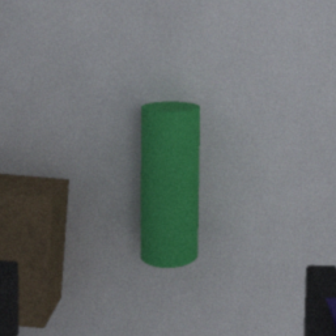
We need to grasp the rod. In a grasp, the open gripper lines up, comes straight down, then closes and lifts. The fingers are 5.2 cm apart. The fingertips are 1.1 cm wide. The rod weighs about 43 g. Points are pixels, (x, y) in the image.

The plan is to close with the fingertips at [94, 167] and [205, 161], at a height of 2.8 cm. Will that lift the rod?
No.
